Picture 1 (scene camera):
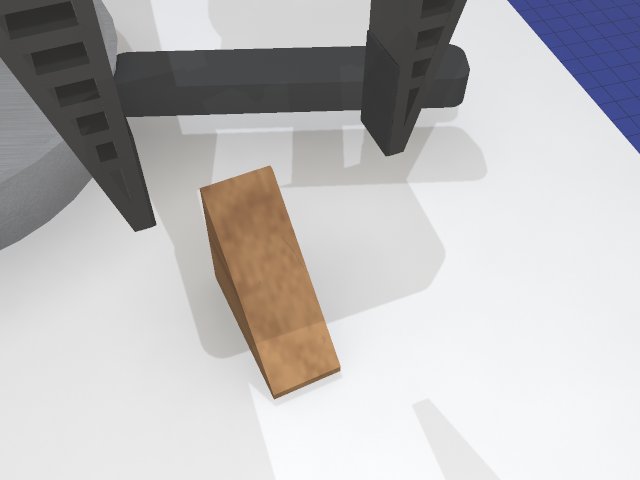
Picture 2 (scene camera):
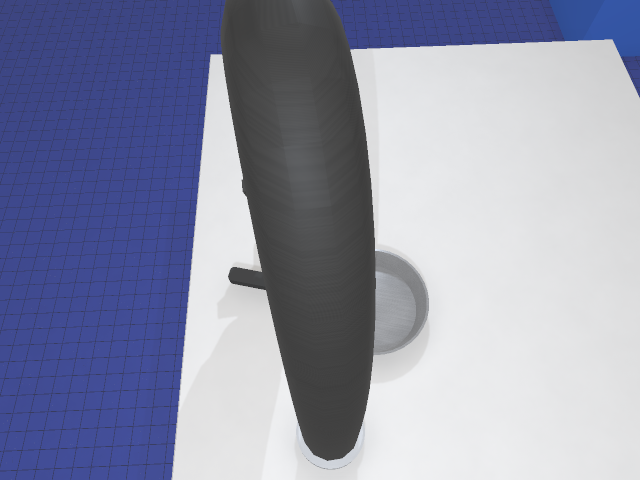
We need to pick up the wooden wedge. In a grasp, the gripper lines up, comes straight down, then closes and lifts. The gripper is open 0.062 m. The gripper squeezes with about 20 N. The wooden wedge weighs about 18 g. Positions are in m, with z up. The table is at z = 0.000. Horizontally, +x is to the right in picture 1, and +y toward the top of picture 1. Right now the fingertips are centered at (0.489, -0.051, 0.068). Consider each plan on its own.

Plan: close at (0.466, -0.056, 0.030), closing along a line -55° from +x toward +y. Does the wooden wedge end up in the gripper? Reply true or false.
false

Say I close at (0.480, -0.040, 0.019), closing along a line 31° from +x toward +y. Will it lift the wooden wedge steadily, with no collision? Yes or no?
Yes

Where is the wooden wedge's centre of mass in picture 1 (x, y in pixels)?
(263, 277)
